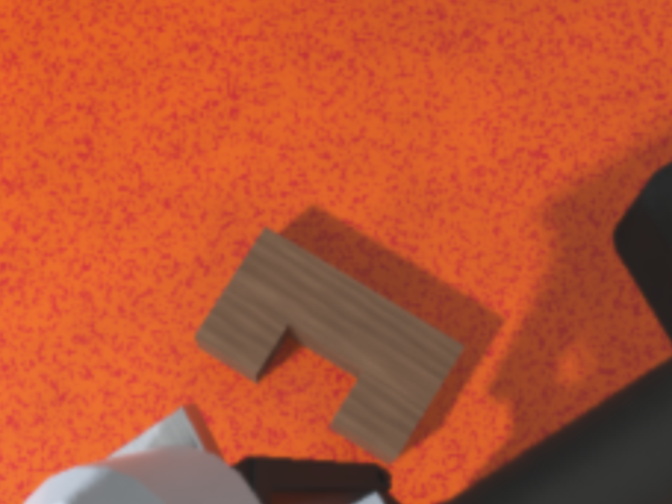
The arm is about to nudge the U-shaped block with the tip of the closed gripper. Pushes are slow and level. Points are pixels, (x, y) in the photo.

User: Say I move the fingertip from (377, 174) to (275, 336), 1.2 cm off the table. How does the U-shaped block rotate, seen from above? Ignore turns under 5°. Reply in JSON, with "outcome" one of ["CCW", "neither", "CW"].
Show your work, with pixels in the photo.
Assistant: In the photo, it goes mostly down.
The center of mass is at (331, 341).
The push's line passes left of the center of mass.
Pushing down, left of the center of mass, turns it counterclockwise.
Answer: {"outcome": "CCW"}
